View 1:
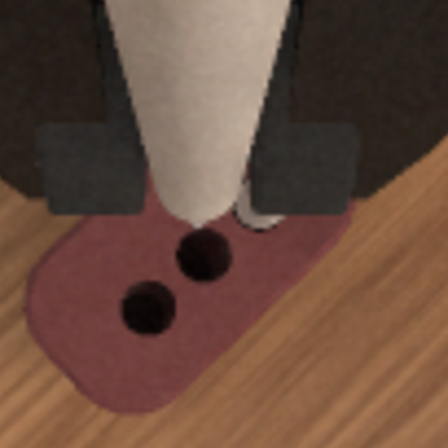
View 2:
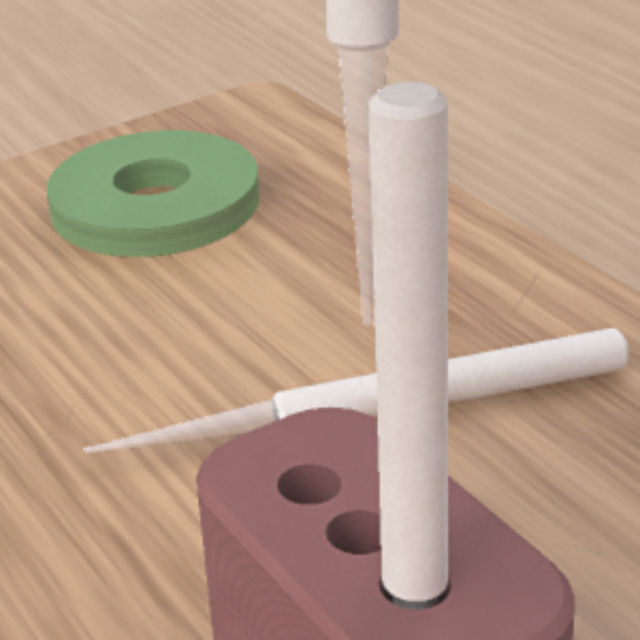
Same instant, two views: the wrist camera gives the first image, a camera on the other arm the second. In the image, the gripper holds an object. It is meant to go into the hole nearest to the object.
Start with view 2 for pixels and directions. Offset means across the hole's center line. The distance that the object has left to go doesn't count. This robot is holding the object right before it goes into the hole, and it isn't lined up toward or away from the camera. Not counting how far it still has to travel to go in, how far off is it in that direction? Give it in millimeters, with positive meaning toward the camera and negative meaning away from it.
-3.4 mm
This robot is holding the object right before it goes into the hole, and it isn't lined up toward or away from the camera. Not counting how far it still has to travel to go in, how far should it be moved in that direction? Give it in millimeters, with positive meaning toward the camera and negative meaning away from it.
+3.4 mm
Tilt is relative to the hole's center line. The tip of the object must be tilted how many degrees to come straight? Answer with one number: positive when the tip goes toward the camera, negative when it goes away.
-4.7°
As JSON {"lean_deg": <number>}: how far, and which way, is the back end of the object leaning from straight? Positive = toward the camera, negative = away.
{"lean_deg": -4.7}
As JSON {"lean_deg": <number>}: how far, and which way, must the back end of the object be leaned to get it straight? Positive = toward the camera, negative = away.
{"lean_deg": 4.7}
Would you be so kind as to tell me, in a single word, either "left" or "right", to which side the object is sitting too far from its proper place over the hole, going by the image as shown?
right
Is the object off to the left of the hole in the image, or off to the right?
It's off to the right.
